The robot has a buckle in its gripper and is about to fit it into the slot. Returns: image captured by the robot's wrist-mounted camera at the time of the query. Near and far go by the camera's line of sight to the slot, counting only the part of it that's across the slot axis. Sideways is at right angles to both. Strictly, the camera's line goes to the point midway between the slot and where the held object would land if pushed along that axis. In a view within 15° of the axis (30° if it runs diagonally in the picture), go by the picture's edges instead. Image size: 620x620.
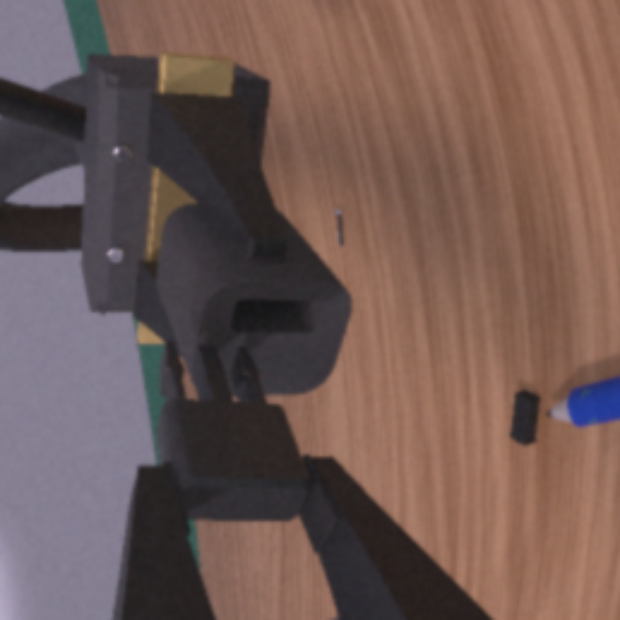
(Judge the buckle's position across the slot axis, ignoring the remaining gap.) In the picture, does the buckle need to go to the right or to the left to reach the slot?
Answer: It needs to go to the right.
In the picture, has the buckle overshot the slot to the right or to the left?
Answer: It has overshot to the left.
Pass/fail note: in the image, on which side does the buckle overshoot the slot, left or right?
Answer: Left
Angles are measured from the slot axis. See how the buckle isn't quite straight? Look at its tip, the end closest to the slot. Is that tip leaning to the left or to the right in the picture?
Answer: Right
